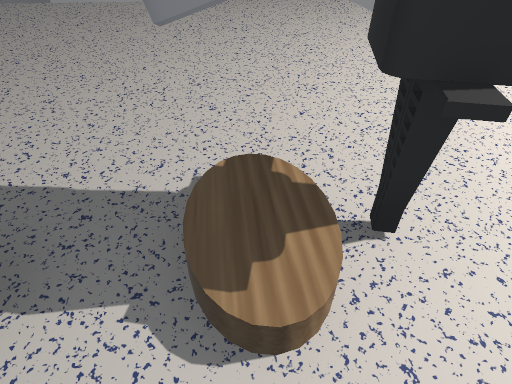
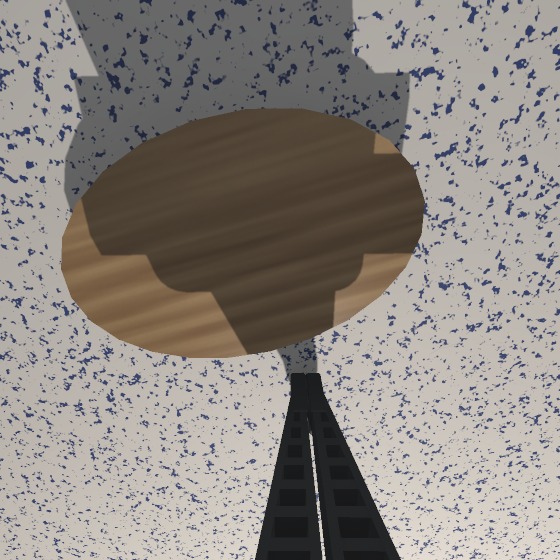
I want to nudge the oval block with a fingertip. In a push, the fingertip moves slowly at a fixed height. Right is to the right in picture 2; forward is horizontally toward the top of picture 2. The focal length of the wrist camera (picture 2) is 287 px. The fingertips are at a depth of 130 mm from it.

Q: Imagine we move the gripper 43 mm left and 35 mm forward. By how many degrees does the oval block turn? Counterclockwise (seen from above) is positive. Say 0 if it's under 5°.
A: -18
